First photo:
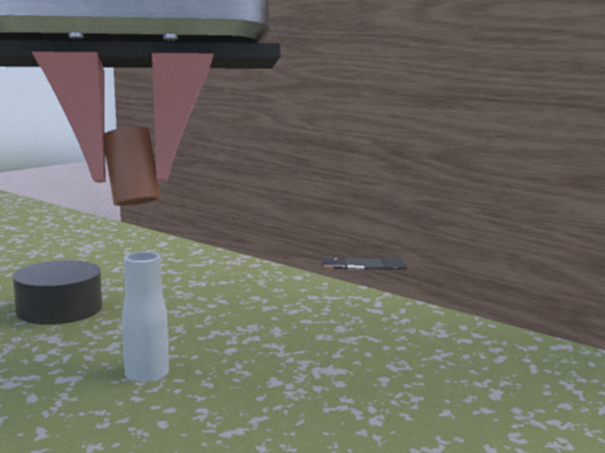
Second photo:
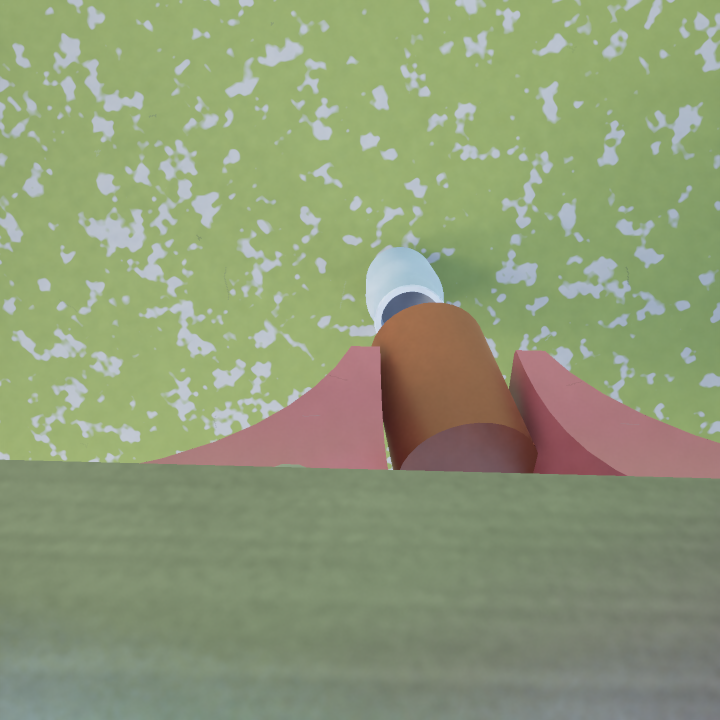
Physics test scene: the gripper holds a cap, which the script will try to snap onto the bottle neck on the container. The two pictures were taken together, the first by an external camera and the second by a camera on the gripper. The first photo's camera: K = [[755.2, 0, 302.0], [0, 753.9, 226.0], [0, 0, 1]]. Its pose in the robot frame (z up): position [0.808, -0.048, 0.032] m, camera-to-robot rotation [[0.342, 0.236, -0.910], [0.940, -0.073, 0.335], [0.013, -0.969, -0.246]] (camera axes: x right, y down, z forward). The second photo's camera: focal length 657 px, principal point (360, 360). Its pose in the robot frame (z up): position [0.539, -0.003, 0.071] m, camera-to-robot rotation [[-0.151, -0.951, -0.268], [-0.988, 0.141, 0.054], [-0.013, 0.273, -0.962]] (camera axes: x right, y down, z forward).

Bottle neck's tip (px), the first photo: (142, 256)
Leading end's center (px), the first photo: (137, 201)
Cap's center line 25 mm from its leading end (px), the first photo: (127, 140)
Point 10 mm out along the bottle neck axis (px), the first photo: (141, 232)
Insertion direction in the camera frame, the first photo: [-0.01, 0.97, 0.25]
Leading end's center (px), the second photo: (426, 350)
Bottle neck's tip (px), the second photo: (411, 321)
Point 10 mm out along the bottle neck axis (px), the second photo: (414, 333)
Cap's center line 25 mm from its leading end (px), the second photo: (462, 459)
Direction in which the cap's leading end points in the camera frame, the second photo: [-0.11, -0.59, 0.80]
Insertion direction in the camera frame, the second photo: [0.01, -0.27, 0.96]
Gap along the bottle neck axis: 22.9 mm
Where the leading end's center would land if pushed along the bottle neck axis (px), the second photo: (417, 320)
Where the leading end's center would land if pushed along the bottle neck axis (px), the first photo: (139, 256)
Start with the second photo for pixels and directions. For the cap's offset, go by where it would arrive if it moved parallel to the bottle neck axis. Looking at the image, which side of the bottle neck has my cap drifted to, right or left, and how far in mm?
Right, 1.1 mm
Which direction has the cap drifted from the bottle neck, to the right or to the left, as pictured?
It has drifted to the right.
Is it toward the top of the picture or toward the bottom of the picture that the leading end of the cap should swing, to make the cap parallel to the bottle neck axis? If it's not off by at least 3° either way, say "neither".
Down
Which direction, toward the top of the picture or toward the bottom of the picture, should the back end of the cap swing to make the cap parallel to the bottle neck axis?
Up
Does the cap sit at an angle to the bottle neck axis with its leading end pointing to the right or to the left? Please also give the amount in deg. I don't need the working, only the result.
Left, 6.9°
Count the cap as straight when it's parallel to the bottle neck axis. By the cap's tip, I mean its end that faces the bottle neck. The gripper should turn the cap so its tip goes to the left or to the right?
So the tip goes to the right.
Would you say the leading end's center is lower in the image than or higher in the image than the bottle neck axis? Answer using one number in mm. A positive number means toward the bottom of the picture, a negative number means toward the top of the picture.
-0.3
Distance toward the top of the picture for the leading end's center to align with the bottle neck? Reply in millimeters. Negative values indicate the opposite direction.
-0.3
